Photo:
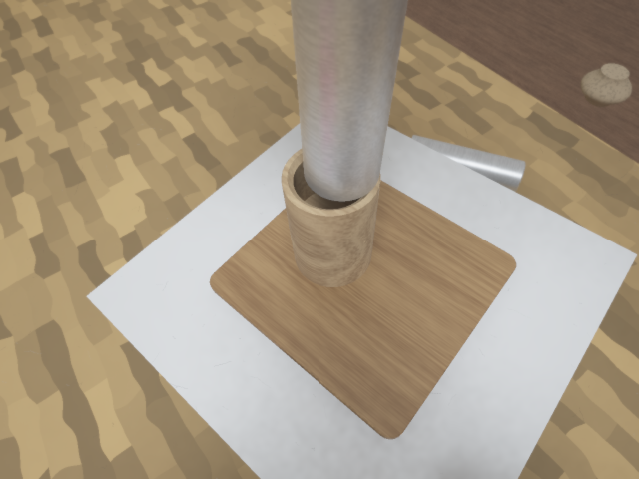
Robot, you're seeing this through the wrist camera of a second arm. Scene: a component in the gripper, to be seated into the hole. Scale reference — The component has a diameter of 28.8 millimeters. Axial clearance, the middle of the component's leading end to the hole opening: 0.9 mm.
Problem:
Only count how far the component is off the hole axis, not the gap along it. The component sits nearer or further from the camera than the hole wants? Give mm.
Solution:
Further, 2 mm.
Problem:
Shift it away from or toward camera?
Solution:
Toward
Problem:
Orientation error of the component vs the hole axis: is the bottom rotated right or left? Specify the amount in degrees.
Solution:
left, 1.3°
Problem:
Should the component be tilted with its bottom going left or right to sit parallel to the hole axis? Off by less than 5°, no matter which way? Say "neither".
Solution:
neither
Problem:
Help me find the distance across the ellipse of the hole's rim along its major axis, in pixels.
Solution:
77 px
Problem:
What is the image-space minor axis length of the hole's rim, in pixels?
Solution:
58 px
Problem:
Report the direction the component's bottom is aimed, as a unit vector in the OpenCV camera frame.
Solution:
[0.02, 0.51, 0.86]
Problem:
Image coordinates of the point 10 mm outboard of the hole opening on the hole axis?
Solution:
(330, 156)
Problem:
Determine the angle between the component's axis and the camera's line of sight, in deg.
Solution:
39.9°
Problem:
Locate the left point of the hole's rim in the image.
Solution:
(292, 175)
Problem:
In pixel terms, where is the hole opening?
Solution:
(330, 175)
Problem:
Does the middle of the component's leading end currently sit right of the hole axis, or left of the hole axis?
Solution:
right
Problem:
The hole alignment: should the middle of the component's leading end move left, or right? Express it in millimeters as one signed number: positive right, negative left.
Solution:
-4
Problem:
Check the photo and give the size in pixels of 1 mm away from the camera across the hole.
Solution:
2.0
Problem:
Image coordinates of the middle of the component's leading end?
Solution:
(341, 169)
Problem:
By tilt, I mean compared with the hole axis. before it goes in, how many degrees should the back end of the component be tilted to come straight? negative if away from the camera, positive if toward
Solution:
-2.6°
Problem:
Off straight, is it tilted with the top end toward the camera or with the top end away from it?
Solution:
Top toward
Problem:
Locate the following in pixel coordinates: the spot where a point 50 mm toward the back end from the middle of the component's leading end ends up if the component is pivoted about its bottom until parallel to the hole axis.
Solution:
(342, 47)
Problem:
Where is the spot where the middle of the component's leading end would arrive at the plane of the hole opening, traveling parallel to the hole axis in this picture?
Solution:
(341, 171)
